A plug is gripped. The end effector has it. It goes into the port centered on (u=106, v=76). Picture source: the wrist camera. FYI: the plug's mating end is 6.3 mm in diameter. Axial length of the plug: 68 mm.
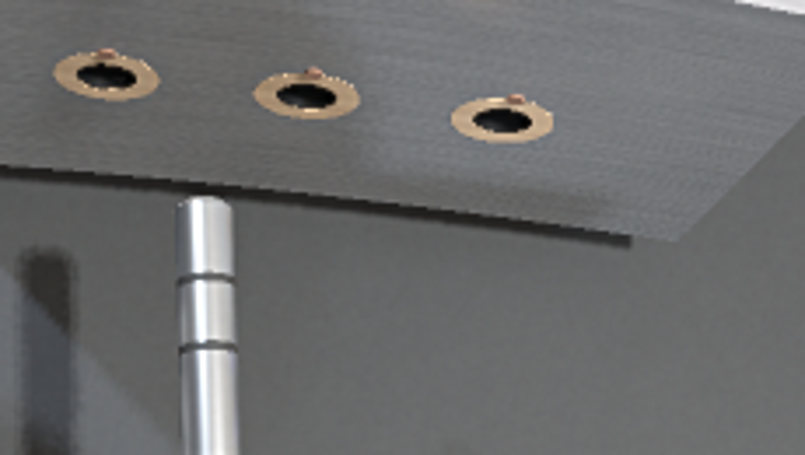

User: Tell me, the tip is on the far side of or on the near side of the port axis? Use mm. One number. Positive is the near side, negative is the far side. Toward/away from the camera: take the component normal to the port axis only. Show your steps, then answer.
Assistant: Tip at (202, 203), port at (106, 76)
Gap along the axis ≈ 15.4 mm
Pushed straight in, it lands at (212, 76)
Its miss has a component of 9.8 px to the near side
Scale that way ≈ 3.8 px/mm
Offset = 9.8 / 3.8 = 2.6 mm
So: 2.6
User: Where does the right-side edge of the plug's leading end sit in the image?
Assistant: (223, 203)
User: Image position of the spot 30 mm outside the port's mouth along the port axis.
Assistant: (81, 326)
